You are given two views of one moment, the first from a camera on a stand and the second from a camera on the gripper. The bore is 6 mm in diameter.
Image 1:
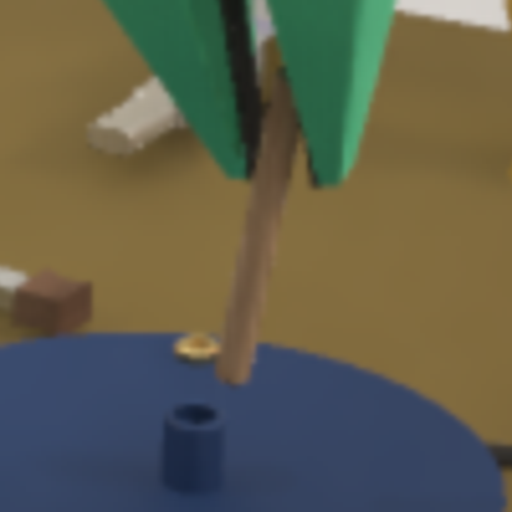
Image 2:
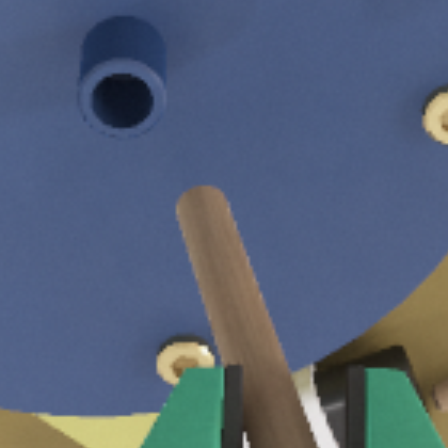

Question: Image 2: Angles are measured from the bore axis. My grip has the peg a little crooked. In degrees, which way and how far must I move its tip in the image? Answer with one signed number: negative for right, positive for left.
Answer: -8°
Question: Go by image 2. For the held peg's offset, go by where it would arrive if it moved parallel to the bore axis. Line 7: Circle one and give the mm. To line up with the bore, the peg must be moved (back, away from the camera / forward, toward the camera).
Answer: Forward, toward the camera, 5.8 mm
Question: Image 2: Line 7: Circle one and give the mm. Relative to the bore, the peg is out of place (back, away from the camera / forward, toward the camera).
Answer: Back, away from the camera, 5.8 mm
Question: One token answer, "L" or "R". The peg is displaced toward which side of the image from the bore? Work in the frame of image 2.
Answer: R
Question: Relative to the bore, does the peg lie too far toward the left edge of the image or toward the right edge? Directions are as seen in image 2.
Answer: It lies too far toward the right edge.
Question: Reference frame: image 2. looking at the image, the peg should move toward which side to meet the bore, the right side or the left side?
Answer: the left side
